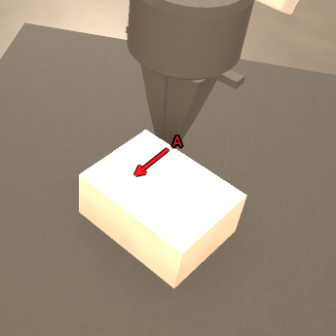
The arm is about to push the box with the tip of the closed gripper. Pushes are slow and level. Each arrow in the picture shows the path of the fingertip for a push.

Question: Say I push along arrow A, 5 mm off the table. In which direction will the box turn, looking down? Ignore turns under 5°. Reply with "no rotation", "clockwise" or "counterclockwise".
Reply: counterclockwise
